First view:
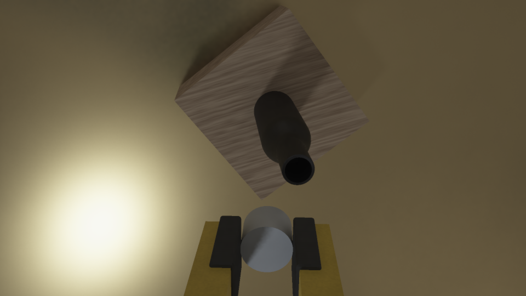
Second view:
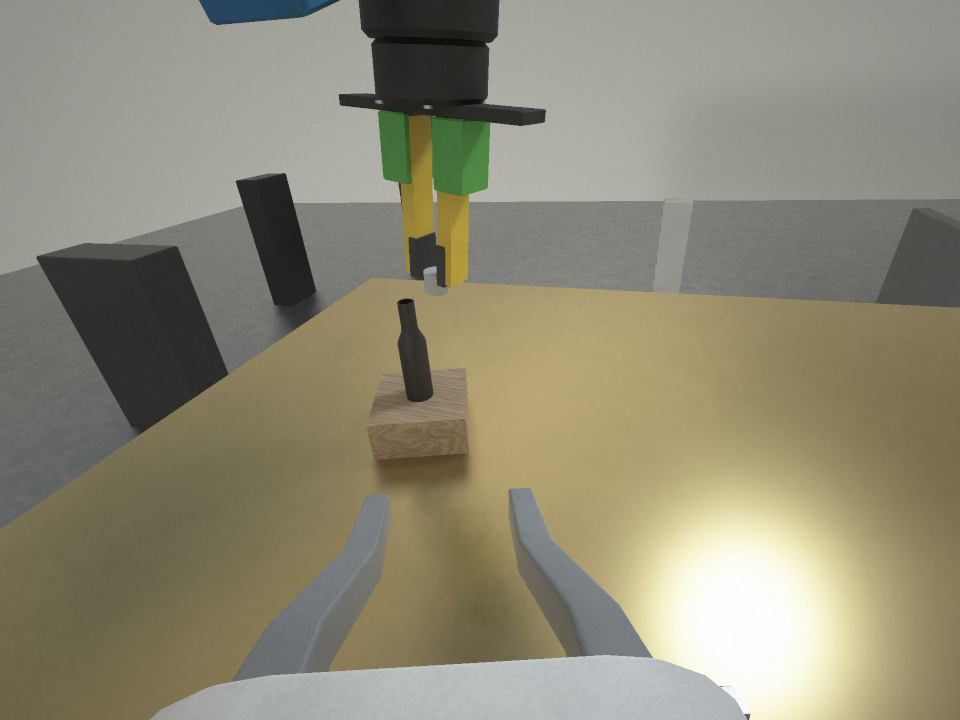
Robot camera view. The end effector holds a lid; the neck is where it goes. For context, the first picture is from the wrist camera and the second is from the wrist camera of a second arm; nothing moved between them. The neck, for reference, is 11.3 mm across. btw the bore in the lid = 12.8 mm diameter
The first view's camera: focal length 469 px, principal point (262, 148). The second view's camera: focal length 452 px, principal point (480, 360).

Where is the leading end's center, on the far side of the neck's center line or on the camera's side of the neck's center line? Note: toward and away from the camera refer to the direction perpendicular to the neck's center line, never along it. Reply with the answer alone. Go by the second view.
far side
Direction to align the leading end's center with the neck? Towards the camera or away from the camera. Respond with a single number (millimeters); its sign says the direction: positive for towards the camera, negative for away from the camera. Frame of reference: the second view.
+6.6
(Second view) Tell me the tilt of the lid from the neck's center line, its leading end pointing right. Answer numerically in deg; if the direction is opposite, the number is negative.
-4.7
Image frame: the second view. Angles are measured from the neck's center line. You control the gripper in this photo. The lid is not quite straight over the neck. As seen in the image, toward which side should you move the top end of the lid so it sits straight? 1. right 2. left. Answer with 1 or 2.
2
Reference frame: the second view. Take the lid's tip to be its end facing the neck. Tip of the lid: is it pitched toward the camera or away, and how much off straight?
Away, 4.5°
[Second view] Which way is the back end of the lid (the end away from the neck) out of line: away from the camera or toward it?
Toward it
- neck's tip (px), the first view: (298, 170)
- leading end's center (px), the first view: (267, 227)
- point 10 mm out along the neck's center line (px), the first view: (303, 182)
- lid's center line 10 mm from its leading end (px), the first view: (266, 242)
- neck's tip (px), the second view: (405, 301)
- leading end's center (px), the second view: (436, 291)
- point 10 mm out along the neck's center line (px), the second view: (403, 287)
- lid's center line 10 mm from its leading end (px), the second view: (436, 277)
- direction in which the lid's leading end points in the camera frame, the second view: [-0.03, 0.83, 0.55]
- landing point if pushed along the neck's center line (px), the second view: (437, 294)
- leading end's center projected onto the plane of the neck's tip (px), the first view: (266, 224)
